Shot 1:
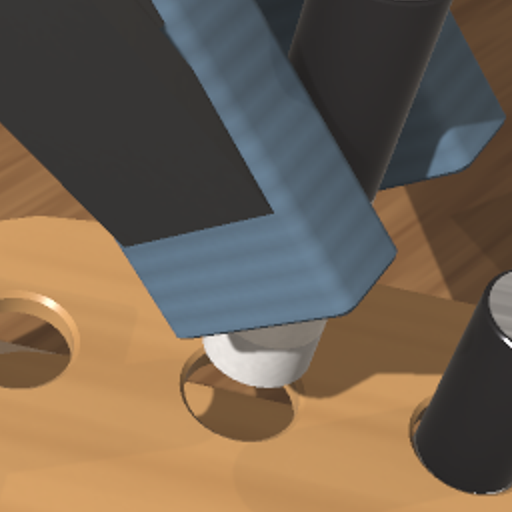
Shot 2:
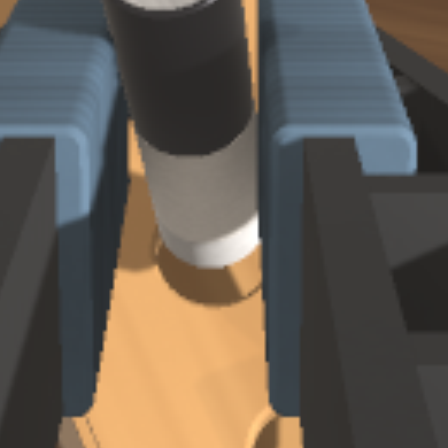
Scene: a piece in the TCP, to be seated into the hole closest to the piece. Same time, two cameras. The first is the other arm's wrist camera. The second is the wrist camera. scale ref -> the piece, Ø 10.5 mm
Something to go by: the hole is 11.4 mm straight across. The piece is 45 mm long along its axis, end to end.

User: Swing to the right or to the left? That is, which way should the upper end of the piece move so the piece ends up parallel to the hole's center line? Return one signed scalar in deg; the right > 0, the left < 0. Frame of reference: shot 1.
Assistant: -1
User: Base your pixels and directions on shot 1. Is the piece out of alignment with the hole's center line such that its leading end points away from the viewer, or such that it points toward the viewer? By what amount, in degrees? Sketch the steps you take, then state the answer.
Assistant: Leading end at (256, 347)
30 mm back along its center line: (340, 104)
If it were straight, that would be at (329, 119)
The difference has a component of 17.6 px away from the viewer
At about 8.28 px/mm, that's 17.6 / 8.28 = 2.1 mm
Its upper end leans asin(2.1 / 30) = 4° that way, so its leading end points toward the viewer
Final answer: Toward, 4°
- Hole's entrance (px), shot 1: (242, 389)
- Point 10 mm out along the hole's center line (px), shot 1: (262, 326)
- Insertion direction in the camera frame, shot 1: [-0.09, 0.63, 0.77]
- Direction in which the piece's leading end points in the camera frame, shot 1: [-0.13, 0.68, 0.72]
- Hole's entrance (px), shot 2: (213, 249)
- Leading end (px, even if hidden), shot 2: (212, 219)
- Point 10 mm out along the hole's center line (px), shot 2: (212, 204)
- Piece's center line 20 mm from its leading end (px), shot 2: (194, 117)
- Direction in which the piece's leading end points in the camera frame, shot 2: [0.07, 0.51, 0.86]
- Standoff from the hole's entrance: 6.8 mm
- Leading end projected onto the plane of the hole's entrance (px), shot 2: (213, 249)
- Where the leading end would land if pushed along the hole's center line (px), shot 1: (242, 389)
